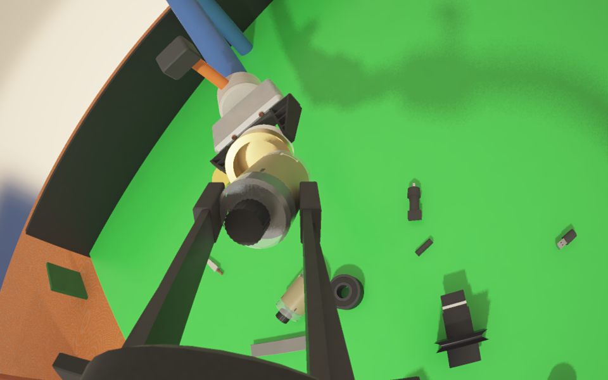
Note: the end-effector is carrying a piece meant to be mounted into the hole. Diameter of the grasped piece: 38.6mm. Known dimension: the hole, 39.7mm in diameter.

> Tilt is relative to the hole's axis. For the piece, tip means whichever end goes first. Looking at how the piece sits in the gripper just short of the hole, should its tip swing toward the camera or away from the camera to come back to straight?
Its tip should swing 4° away from the camera.

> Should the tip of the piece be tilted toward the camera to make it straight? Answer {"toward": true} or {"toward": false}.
{"toward": false}

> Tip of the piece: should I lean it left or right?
Left.

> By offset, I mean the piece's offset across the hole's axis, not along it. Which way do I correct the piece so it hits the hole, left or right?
left

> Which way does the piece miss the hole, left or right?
right
